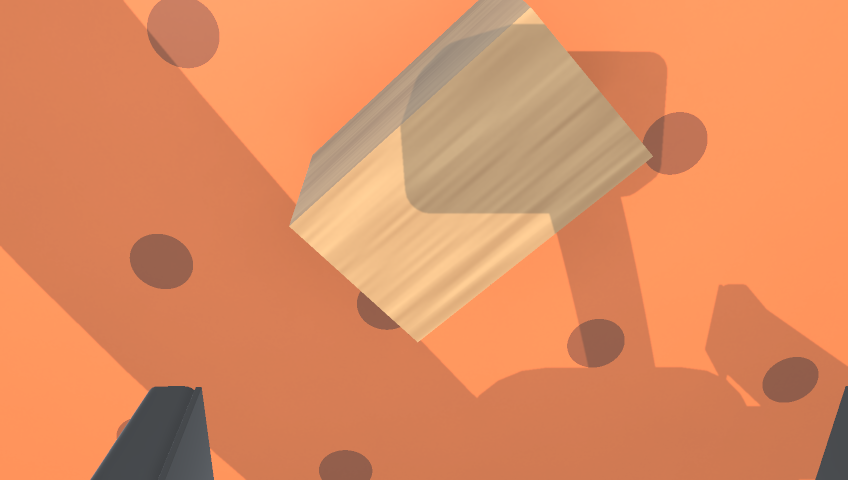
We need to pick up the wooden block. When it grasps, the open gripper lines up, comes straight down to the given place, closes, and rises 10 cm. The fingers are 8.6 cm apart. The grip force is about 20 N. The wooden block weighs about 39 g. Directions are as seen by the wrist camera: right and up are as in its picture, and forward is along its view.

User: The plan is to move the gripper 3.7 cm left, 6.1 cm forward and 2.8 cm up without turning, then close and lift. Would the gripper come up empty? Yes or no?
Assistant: Yes

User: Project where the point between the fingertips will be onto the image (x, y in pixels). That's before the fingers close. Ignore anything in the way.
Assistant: (319, 238)

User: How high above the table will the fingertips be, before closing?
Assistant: 0.5 cm

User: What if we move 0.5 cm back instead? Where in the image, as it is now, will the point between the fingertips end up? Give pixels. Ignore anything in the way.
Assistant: (528, 449)

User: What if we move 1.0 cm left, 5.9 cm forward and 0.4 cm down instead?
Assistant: (439, 385)
